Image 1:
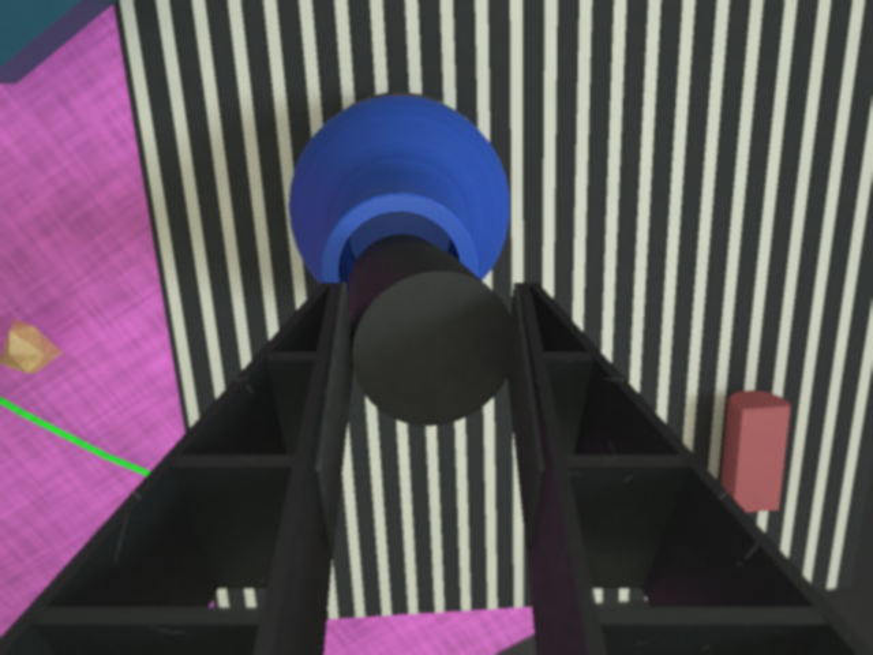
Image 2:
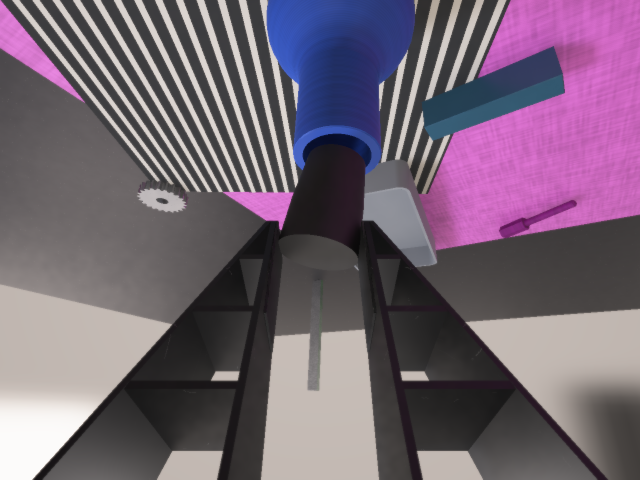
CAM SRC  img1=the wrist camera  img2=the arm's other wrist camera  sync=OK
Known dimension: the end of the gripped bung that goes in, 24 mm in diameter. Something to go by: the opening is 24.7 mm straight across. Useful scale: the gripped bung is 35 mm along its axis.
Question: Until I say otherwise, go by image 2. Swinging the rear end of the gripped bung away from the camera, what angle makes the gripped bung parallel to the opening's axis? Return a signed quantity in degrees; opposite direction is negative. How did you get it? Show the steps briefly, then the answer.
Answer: If it were straight, the gripped bung would be seen about 54° from end-on
It's seen about 53° from end-on
Its rear end leans 54 - 53 = 1° closer to the camera, so its leading end points farther from the camera
So: 1

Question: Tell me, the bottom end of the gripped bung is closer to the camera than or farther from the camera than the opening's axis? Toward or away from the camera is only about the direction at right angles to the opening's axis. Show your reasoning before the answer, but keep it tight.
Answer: Image 2: leading end at [336, 164], opening at [336, 157]
Image 1: leading end at [400, 285], opening at [399, 272]
Let g be the gap along the axis, d the offset away from image 2's camera, and s the offset to the right in image 2
s ≈ -0.1 mm
In image 2 it looks 2.5 mm out along the axis: 0.79 g + 0.61 d = 2.5
In image 1 it looks 2.5 mm out along the axis: 0.26 g - 0.97 d + 0.04 s = 2.5
Solving: g = 4.3 mm, d = -1.4 mm
So: closer

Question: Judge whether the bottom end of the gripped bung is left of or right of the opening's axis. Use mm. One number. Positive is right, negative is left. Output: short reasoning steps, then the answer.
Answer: Leading end at [336, 164], opening at [336, 157]
Gap along the axis ≈ 4.2 mm
Pushed straight in, it lands at [336, 154]
Its miss has a component of 0.3 px left
Scale that way ≈ 2.81 px/mm
Offset = 0.3 / 2.81 = 0.1 mm
So: -0.1

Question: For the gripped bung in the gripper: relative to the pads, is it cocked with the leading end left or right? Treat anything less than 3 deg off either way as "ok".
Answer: right

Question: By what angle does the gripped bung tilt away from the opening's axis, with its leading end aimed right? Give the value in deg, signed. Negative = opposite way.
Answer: 9

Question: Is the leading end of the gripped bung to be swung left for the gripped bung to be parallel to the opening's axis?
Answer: yes
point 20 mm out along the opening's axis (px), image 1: [399, 301]
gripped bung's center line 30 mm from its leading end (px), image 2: [320, 240]
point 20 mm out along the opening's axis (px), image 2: [335, 205]
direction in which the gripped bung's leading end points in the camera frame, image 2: [0.19, -0.88, 0.43]
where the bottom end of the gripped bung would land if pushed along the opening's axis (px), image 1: [400, 279]

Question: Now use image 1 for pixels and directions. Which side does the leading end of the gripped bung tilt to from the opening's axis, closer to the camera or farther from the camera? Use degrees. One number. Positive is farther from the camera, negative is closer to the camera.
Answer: -1

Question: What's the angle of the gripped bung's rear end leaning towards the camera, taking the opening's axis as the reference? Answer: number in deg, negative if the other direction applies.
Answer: -1

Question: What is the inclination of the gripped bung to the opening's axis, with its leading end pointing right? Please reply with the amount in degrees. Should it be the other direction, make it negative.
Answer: -9

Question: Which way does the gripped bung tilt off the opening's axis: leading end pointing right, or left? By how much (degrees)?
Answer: left, 9 deg

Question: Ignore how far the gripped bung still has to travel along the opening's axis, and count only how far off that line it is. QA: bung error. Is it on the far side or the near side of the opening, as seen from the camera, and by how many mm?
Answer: Far side, 1.5 mm

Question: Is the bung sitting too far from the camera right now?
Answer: Yes
